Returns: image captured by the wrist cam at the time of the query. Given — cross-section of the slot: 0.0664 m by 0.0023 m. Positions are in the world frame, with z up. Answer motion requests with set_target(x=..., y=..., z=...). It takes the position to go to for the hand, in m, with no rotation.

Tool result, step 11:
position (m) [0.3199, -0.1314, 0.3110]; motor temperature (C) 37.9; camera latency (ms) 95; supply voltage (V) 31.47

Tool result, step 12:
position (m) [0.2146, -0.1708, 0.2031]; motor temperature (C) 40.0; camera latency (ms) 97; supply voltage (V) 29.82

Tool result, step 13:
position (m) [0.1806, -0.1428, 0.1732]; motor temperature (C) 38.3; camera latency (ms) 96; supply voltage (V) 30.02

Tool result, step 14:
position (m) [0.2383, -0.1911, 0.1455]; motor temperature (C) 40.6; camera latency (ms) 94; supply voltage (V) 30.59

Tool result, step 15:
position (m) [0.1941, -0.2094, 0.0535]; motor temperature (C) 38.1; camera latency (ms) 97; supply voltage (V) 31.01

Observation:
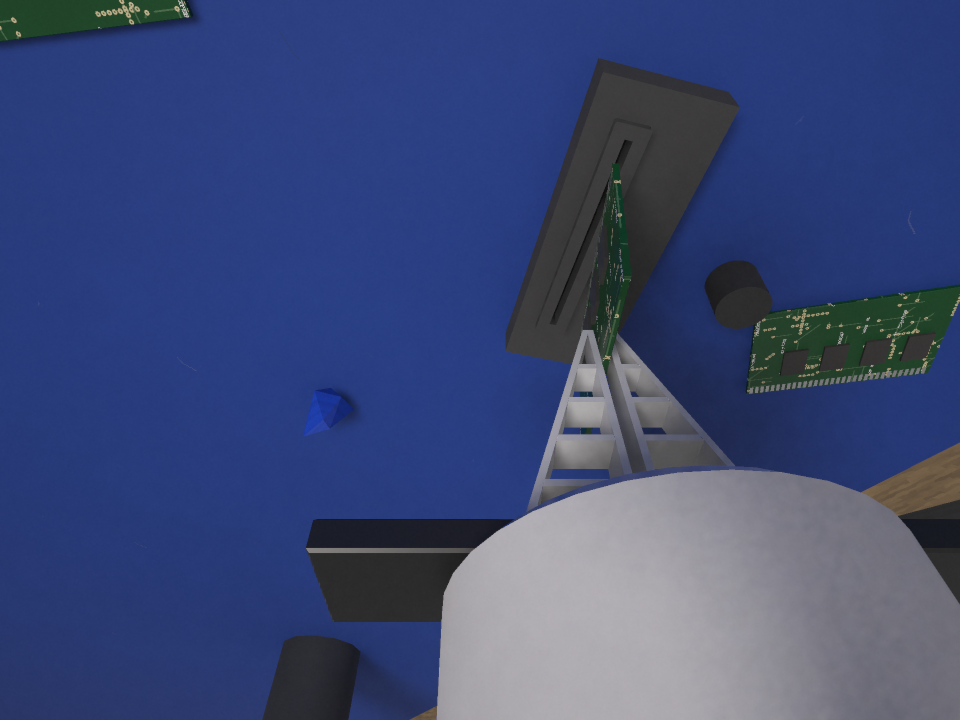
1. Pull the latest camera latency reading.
97 ms
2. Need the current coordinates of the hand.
[0.1941, -0.2094, 0.0535]
